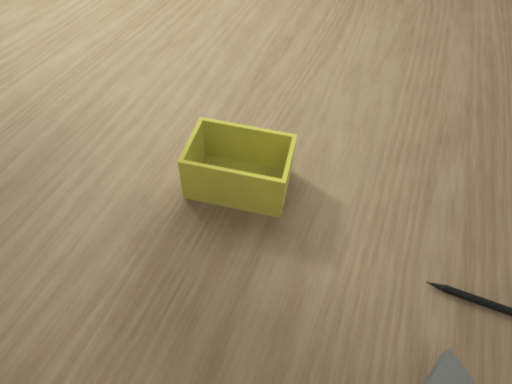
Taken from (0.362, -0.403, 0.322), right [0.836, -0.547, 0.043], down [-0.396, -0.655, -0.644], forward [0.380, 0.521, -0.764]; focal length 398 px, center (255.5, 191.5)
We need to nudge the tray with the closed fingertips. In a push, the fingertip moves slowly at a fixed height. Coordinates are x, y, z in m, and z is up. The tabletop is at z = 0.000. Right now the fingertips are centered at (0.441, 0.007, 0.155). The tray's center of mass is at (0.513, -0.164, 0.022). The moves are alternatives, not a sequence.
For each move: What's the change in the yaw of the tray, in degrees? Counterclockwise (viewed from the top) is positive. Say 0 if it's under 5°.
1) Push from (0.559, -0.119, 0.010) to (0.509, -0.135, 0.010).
25
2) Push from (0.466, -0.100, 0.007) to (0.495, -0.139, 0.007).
0
